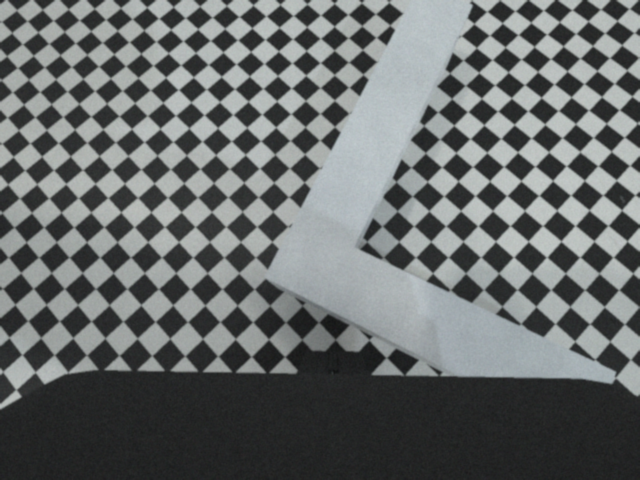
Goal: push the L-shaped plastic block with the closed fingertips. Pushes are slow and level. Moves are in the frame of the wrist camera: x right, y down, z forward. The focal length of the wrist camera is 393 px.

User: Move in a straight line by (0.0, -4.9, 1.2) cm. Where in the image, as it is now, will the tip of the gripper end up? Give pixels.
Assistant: (330, 232)

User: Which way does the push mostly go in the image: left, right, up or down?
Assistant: up

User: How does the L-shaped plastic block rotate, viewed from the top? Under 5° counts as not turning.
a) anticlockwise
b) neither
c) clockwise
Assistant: c
